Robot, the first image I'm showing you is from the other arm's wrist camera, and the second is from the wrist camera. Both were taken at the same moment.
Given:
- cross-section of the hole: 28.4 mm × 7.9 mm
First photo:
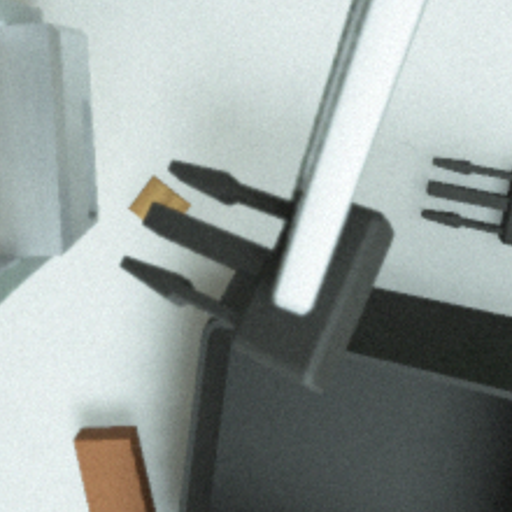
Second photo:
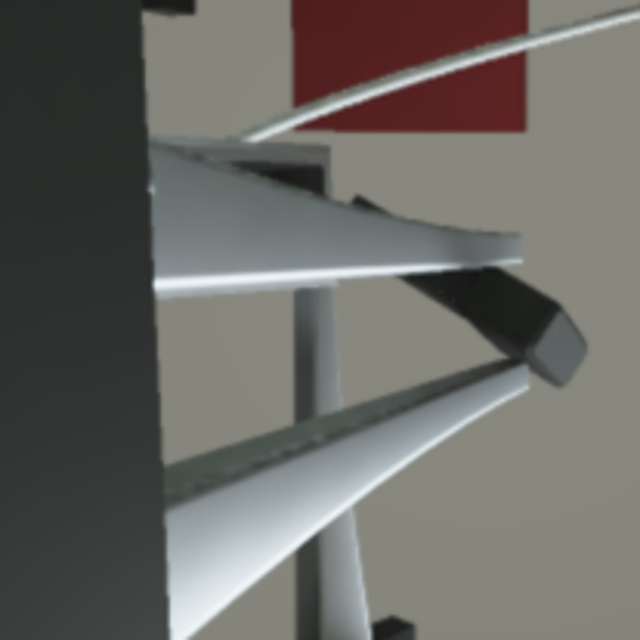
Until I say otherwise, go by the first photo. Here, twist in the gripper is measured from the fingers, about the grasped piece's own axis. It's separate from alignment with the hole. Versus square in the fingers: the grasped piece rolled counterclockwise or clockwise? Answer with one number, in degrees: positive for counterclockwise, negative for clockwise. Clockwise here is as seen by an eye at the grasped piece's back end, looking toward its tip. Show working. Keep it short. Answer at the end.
Across its tip, its midline runs from (127, 271) to (180, 165)
Square in the fingers, that would run from (140, 274) to (167, 160)
So it's rolled about 22° clockwise
=> -22

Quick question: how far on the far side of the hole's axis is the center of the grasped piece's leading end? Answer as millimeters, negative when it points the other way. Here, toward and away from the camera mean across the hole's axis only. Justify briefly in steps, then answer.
The first photo: tip at (154, 217), hole at (89, 157)
The second photo: tip at (370, 232), hole at (265, 181)
Let g be the gap along the axis, d the offset away from the first photo's camera, and s the offset downward in the first photo
s ≈ 13.4 mm
In the first photo it looks 13.0 mm out along the axis: 0.97 g + 0.23 d - 0.01 s = 13.0
In the second photo it looks 12.2 mm across the axis (down is positive): -0.96 d + 0.27 s = 12.2
Solving: g = 15.7 mm, d = -8.9 mm
=> -8.9

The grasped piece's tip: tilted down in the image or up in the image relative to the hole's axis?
up

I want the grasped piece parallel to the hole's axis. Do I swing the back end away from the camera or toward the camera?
away

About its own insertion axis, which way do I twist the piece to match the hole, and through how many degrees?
Counterclockwise, through 27 degrees.
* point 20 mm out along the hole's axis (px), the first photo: (177, 154)
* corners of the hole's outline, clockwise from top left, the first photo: (81, 95), (89, 94), (96, 215), (89, 222)
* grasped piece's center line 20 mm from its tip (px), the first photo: (234, 252)
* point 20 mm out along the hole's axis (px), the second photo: (331, 172)
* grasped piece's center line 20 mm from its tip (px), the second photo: (454, 284)
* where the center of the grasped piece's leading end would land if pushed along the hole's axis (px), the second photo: (318, 236)
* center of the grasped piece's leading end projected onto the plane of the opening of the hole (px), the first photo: (81, 218)
